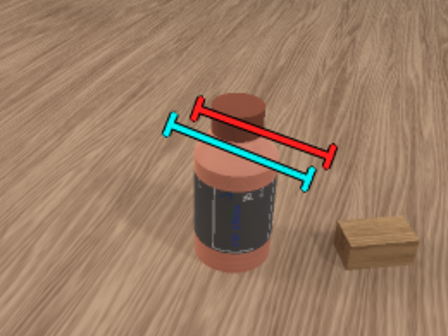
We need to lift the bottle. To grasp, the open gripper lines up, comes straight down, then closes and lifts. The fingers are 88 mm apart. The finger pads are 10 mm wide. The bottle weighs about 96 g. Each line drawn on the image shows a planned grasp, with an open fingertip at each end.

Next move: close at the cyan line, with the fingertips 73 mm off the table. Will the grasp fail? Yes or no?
No
